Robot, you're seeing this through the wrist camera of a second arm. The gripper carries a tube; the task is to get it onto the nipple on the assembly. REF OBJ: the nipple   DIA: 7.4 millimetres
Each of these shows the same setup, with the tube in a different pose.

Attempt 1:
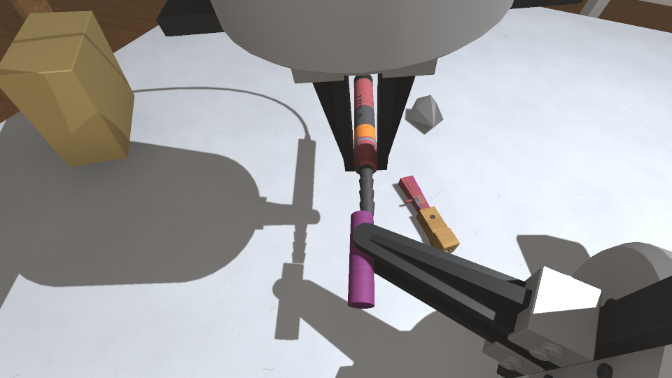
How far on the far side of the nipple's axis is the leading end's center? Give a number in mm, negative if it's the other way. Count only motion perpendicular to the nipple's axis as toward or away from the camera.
-0.4
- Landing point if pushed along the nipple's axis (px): (362, 215)

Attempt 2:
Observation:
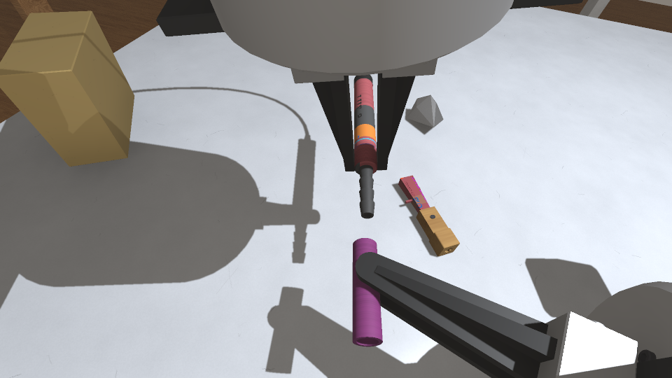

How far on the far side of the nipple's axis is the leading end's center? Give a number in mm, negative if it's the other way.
-0.3
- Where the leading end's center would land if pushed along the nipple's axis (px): (364, 215)
